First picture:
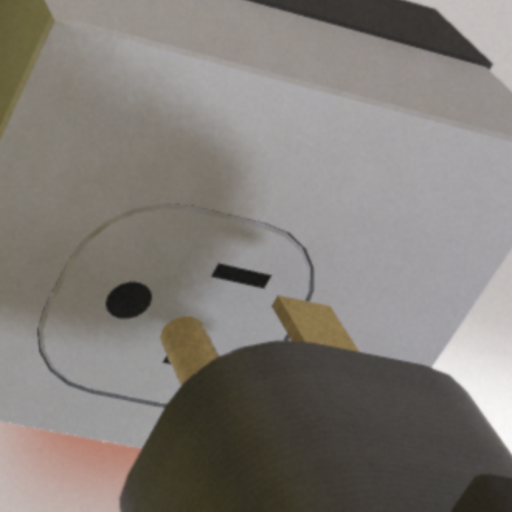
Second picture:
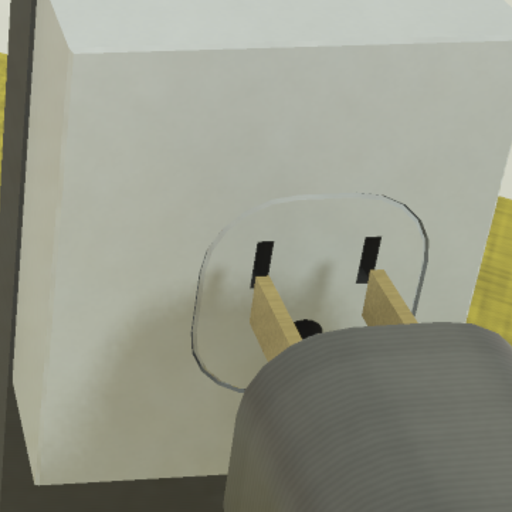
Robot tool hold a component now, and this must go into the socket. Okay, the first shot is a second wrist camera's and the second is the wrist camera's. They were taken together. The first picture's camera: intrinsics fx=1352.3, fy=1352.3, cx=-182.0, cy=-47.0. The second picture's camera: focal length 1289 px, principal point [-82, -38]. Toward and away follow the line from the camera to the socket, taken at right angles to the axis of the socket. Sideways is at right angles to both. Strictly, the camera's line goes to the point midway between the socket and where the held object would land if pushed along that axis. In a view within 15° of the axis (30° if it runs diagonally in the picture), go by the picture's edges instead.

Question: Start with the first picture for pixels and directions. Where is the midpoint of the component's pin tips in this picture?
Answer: [230, 340]
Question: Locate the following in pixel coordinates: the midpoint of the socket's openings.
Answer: [175, 310]
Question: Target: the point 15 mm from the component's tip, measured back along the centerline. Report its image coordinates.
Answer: [287, 449]
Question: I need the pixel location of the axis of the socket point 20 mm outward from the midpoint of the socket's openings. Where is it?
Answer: [242, 448]
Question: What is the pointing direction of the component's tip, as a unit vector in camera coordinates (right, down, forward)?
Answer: [-0.09, -0.44, 0.89]
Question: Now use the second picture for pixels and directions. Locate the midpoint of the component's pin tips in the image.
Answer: [308, 330]
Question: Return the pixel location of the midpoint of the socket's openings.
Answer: [308, 297]
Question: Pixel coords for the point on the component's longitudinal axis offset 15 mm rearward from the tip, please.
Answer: [362, 433]
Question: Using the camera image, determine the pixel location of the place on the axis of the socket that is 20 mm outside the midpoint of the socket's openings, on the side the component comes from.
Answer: [378, 427]
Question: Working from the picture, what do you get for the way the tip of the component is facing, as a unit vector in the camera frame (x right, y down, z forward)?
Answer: [-0.09, -0.43, 0.90]
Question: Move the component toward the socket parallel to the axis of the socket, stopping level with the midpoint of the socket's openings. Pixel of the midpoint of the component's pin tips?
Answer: [284, 284]
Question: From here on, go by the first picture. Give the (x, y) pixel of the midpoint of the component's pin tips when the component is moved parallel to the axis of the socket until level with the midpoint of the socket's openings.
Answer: [205, 292]
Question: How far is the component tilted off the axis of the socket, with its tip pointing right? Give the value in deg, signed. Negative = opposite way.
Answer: 0
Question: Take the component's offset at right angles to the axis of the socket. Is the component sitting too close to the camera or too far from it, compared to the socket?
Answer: Too close
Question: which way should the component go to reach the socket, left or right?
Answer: left
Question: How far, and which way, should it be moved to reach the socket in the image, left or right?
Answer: 3.8 mm left
